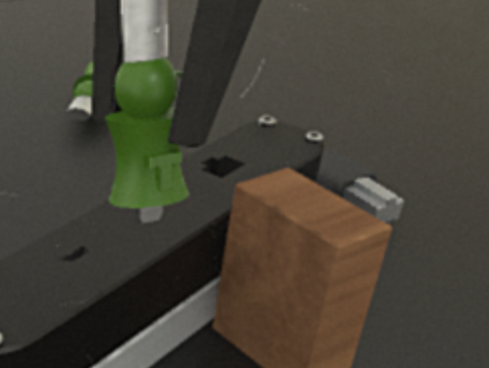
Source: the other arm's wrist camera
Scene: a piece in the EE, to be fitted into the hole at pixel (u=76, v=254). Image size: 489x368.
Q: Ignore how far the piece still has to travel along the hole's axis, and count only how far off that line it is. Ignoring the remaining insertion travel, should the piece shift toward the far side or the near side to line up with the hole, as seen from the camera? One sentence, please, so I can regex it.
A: It should shift toward the far side.
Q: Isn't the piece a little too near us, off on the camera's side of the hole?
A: Yes
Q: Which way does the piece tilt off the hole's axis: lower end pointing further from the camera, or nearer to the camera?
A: Nearer
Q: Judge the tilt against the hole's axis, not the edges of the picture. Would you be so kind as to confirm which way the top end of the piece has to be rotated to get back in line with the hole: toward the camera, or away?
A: Toward
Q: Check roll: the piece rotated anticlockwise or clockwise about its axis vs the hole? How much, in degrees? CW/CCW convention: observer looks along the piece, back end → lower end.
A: Unclear from this view: somewhere between 46 deg clockwise and 17 deg clockwise. I'd look again from closer, or from another side.
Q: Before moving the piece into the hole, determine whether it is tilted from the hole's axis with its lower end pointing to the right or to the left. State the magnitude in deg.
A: 6 deg right
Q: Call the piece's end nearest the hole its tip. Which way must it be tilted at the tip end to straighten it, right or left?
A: left
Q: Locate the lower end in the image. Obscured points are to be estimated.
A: [149, 220]
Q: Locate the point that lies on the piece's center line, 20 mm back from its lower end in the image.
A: [147, 124]
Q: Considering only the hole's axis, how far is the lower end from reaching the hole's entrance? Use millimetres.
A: 17 mm
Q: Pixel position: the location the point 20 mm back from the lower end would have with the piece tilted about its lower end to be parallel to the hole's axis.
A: [157, 131]
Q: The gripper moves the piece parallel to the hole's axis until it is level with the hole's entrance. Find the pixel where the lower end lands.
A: [143, 288]
